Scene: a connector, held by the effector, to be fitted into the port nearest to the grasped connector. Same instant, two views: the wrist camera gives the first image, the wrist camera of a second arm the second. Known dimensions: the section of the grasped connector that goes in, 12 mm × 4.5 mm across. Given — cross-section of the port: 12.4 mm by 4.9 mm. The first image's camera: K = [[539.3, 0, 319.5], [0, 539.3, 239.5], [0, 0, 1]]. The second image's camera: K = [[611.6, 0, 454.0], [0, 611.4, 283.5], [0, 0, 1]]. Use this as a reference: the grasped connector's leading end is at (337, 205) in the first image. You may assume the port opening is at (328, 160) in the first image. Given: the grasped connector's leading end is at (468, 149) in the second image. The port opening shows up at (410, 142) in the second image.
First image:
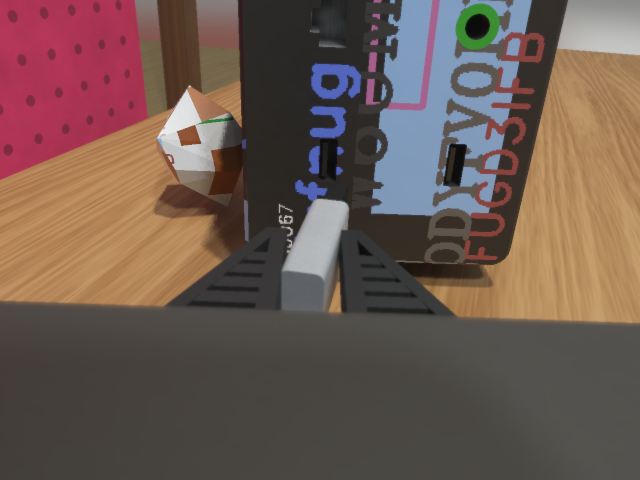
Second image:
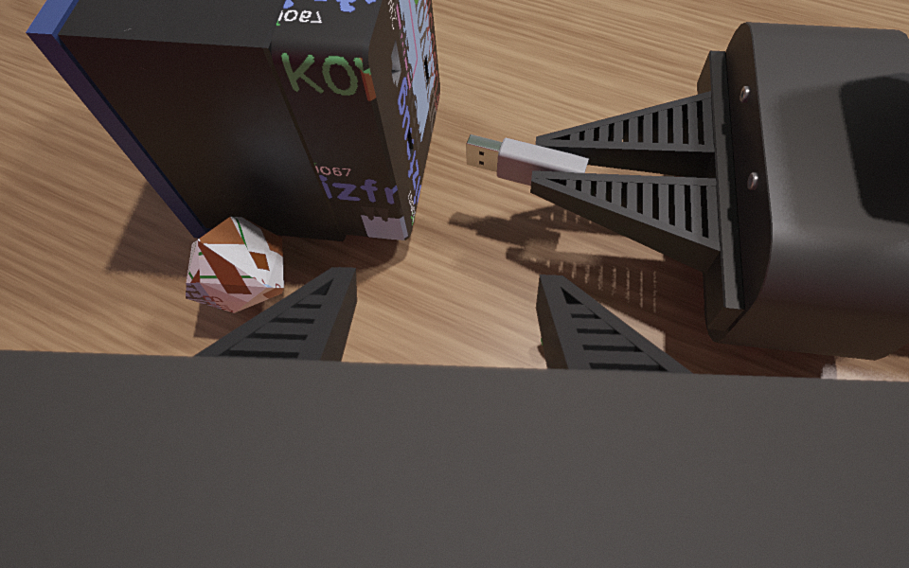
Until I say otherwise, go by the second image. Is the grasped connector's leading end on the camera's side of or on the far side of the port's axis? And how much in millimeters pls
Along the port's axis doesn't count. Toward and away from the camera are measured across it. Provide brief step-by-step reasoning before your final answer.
The second image: tip at (468, 149), port at (410, 142)
The first image: tip at (337, 205), port at (328, 160)
Let g be the gap along the axis, d the offset away from the second image's camera, and s the offset downward in the second image
s ≈ 0.8 mm
In the second image it looks 20.8 mm out along the axis: 0.98 g + 0.2 d = 20.8
In the first image it looks 10.9 mm out along the axis: 0.33 g + 0.76 d + 0.55 s = 10.9
Solving: g = 20.2 mm, d = 5.0 mm
Answer: 5.0 mm to the far side
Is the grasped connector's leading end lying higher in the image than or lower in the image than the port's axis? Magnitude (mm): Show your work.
Tip at (468, 149), port at (410, 142)
Gap along the axis ≈ 20.2 mm
Pushed straight in, it lands at (413, 145)
Its miss has a component of 2.2 px down in the image
Scale that way ≈ 2.86 px/mm
Offset = 2.2 / 2.86 = 0.8 mm
Answer: 0.8 mm lower
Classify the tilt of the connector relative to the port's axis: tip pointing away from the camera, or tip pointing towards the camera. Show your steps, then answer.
If it were straight, the connector would be seen about 84° from end-on
It's seen about 79° from end-on
Its tail end leans 84 - 79 = 5° towards the camera, so its tip points away from the camera
Answer: away
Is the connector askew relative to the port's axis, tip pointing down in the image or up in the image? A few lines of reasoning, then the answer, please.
Tip at (468, 149)
30 mm back along its center line: (549, 170)
If it were straight, that would be at (552, 156)
The difference has a component of 14.0 px down in the image
At about 2.91 px/mm, that's 14.0 / 2.91 = 4.8 mm
Its tail end leans asin(4.8 / 30) = 9° that way, so its tip points up in the image
Answer: up
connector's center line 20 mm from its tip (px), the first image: (323, 245)
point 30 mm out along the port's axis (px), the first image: (328, 205)
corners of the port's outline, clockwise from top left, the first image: (320, 138), (338, 139), (335, 182), (318, 181)
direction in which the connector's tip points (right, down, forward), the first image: [0.19, -0.48, 0.86]
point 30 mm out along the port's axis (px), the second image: (494, 149)
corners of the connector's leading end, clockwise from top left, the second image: (470, 133), (470, 155), (466, 164), (466, 143)
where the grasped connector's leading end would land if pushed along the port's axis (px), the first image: (336, 175)
